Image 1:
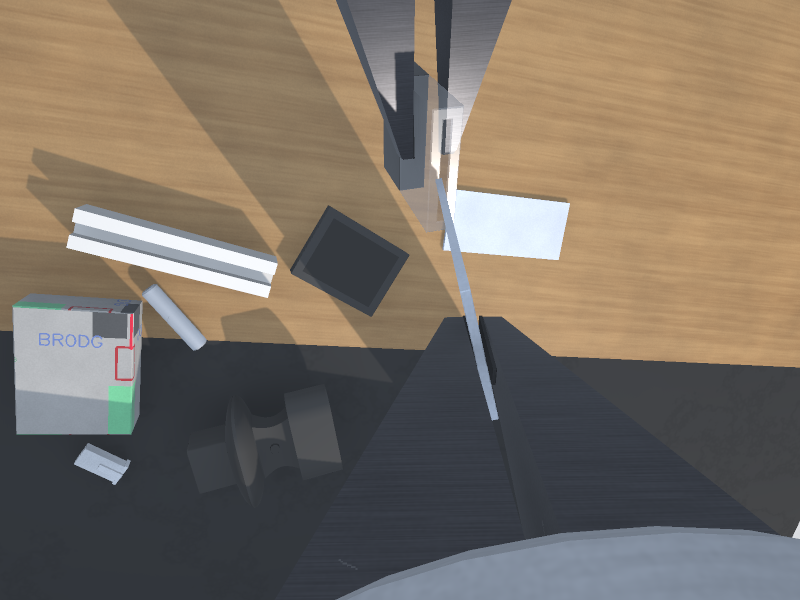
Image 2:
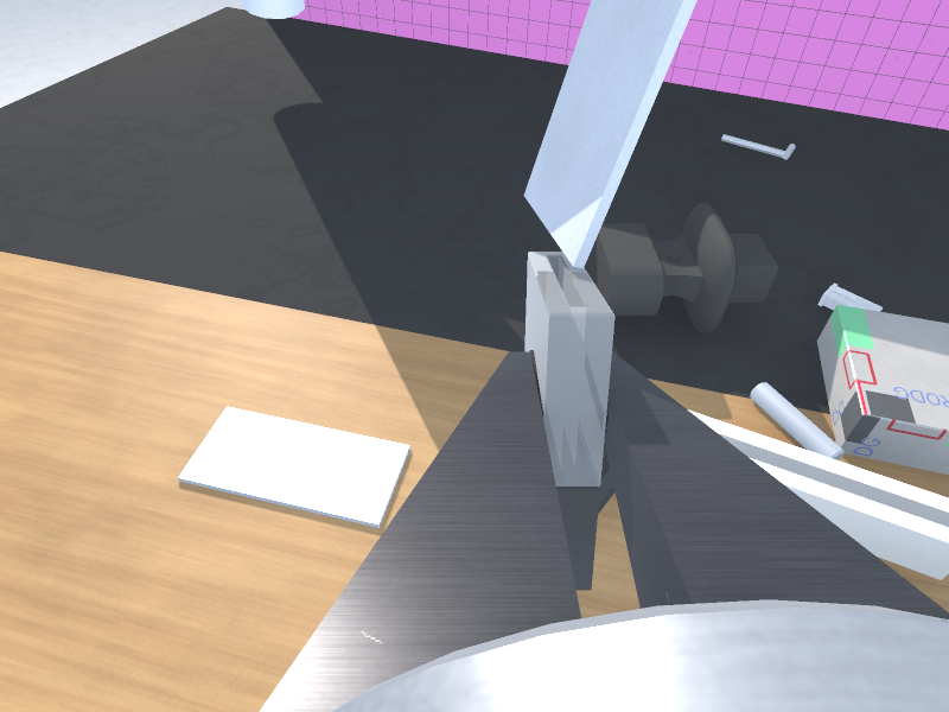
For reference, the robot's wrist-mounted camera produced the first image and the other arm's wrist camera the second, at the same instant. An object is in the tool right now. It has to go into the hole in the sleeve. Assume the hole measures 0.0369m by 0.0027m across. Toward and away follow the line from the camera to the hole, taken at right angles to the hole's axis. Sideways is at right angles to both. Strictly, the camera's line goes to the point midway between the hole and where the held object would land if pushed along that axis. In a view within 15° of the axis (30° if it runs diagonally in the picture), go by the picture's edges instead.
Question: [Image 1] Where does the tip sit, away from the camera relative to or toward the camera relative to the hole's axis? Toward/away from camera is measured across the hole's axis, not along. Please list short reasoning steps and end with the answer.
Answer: Image 1: tip at (449, 227), hole at (444, 174)
Image 2: tip at (550, 229), hole at (564, 277)
Let g be the gap along the axis, d the offset away from image 1's camera, and s the offset to the right in image 1
s ≈ -9.6 mm
In image 1 it looks 15.4 mm out along the axis: 0.56 g + 0.83 d + 0.04 s = 15.4
In image 2 it looks 10.2 mm out along the axis: 0.97 g + 0.19 d - 0.18 s = 10.2
Solving: g = 5.8 mm, d = 15.1 mm
Answer: Away
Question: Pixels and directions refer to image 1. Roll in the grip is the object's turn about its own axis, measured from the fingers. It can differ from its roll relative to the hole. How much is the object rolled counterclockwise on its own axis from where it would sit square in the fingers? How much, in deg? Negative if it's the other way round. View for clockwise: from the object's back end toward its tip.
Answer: 13
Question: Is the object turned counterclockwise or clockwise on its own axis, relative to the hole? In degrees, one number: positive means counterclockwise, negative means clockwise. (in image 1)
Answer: 13
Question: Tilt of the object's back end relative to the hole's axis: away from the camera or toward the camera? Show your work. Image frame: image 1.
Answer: Tip at (449, 227)
50 mm back along its center line: (465, 296)
If it were straight, that would be at (513, 317)
The difference has a component of 37.5 px toward the camera
At about 2.44 px/mm, that's 37.5 / 2.44 = 15.4 mm
Its back end leans asin(15.4 / 50) = 18° that way, so its tip points away from the camera
Answer: Toward
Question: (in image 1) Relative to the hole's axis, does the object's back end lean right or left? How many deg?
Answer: Left, 8°
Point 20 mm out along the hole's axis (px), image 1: (467, 202)
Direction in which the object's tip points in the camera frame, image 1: [-0.01, -0.49, 0.87]
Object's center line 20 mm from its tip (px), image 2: (584, 137)
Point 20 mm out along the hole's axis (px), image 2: (570, 169)
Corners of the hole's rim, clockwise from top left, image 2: (547, 255), (559, 255), (586, 306), (570, 306)
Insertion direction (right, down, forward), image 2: [0.00, 0.93, 0.38]
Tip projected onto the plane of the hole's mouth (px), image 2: (549, 255)
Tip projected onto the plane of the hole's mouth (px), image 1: (443, 219)
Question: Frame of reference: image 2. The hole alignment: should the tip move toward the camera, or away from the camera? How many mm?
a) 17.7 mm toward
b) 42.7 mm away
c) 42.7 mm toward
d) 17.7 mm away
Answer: a
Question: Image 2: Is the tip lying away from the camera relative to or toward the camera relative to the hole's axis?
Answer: Away
